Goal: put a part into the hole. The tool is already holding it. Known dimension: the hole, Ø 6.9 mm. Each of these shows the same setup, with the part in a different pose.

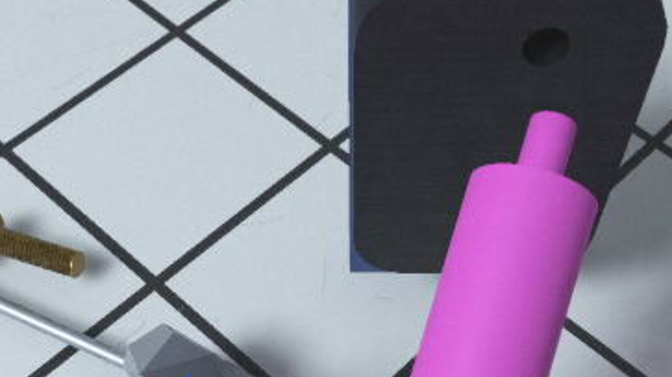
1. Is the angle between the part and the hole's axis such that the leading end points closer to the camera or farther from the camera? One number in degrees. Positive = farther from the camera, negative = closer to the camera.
-15.9
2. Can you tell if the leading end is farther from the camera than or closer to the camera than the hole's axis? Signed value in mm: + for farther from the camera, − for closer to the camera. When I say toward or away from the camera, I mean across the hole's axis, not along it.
+1.4
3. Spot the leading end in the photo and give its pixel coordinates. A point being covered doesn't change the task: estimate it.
(554, 122)
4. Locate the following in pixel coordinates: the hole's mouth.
(546, 47)
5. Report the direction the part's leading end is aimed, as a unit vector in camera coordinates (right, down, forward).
[0.29, -0.96, 0.07]

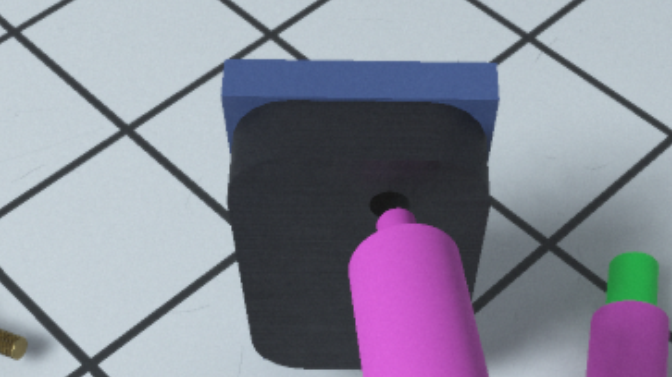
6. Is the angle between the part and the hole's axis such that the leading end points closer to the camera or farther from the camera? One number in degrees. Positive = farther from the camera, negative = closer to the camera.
+9.3
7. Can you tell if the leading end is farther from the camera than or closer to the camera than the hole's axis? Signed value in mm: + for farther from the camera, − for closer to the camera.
-0.7
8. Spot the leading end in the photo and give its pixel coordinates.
(396, 222)
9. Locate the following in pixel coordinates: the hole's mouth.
(389, 205)
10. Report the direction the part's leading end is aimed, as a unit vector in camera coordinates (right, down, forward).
[-0.10, -0.81, 0.58]

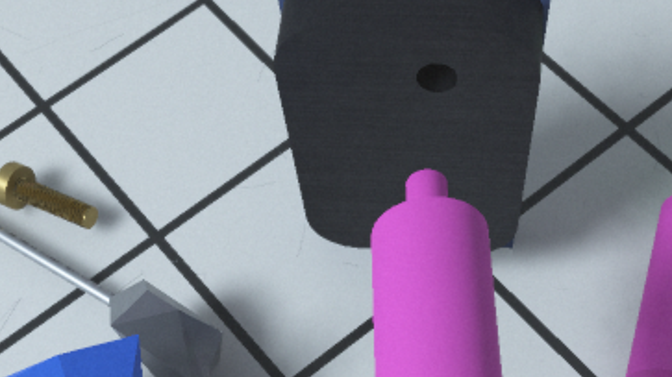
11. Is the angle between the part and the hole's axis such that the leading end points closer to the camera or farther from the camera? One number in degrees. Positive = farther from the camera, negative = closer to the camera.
+6.5
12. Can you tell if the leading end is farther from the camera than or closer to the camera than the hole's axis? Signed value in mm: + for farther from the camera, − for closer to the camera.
0.0
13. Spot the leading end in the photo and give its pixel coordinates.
(426, 182)
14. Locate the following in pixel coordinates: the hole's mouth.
(436, 78)
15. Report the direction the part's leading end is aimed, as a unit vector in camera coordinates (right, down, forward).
[-0.01, -0.90, 0.44]

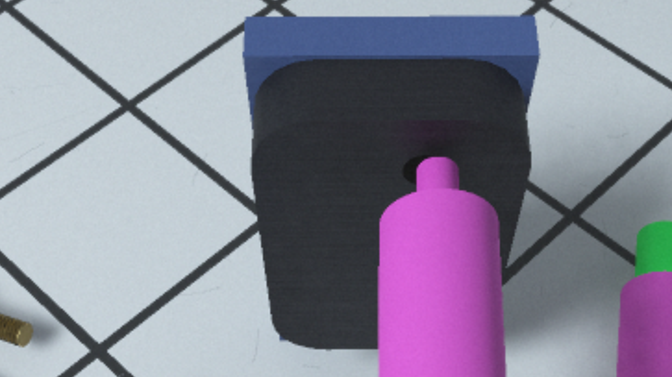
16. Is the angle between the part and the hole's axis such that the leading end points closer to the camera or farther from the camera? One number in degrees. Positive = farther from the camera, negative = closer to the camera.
-2.7
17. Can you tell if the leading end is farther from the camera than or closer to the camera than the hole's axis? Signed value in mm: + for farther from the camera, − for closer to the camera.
-2.1
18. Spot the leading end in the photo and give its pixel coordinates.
(437, 169)
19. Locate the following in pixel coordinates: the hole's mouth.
(423, 170)
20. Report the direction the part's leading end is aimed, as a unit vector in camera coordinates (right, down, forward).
[0.02, -0.92, 0.39]

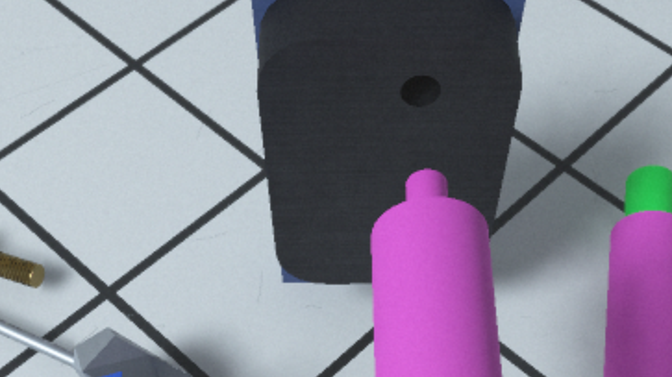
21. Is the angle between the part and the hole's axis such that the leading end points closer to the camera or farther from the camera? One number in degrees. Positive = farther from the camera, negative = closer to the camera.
0.0
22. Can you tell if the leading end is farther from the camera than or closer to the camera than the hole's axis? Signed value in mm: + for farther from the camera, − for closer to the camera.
0.0
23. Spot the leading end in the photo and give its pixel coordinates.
(426, 182)
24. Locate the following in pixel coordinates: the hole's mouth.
(420, 91)
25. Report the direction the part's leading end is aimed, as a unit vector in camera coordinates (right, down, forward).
[-0.01, -0.90, 0.44]

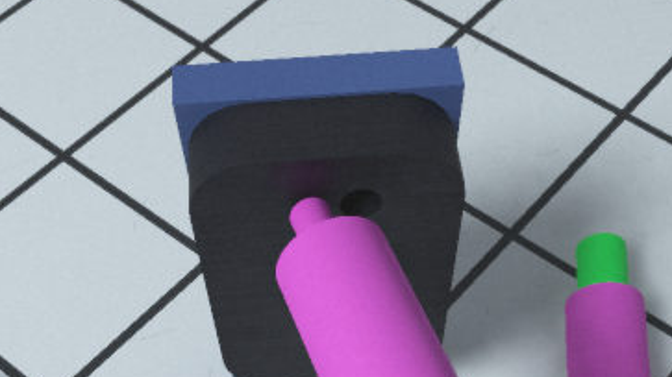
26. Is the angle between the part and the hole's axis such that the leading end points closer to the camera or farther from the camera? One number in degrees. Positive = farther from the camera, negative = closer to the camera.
+1.8
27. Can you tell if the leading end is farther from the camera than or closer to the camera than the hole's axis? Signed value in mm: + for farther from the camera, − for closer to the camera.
-0.7
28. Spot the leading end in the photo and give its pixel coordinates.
(308, 212)
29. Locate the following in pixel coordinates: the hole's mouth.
(360, 204)
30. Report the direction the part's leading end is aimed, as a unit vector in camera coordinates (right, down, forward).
[-0.35, -0.81, 0.46]

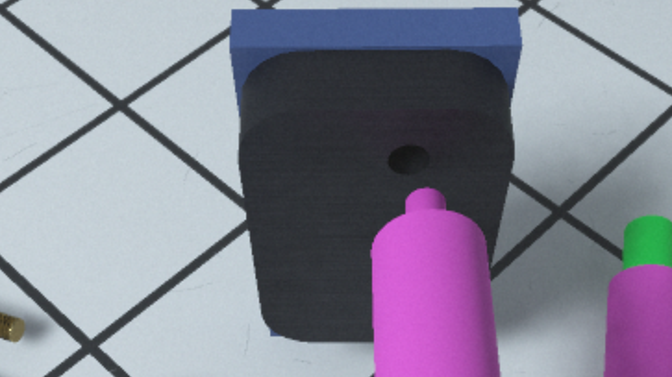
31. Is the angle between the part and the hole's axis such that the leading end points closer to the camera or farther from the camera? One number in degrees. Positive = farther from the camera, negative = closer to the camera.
+4.9
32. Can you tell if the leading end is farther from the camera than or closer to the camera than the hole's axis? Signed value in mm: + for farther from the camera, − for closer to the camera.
+4.6
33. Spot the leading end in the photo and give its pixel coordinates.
(425, 202)
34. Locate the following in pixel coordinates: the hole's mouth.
(409, 160)
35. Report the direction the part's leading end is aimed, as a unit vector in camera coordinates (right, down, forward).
[-0.01, -0.86, 0.52]

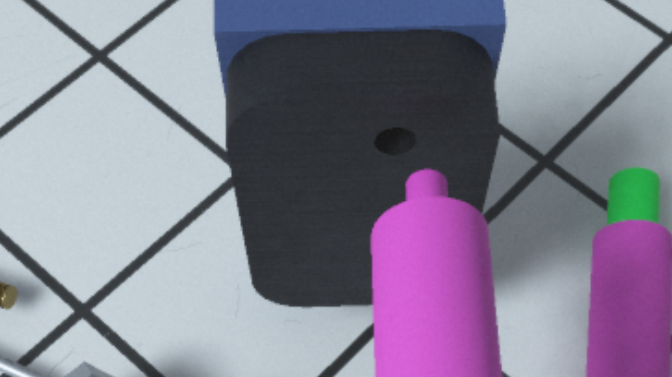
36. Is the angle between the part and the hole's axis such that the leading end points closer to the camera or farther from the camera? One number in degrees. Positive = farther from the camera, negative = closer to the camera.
+5.8
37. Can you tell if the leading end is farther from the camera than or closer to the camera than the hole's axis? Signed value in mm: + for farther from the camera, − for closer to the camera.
-0.3
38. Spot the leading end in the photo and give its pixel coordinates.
(426, 182)
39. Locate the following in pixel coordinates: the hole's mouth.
(395, 141)
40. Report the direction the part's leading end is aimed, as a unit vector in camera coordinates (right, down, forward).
[-0.01, -0.90, 0.44]
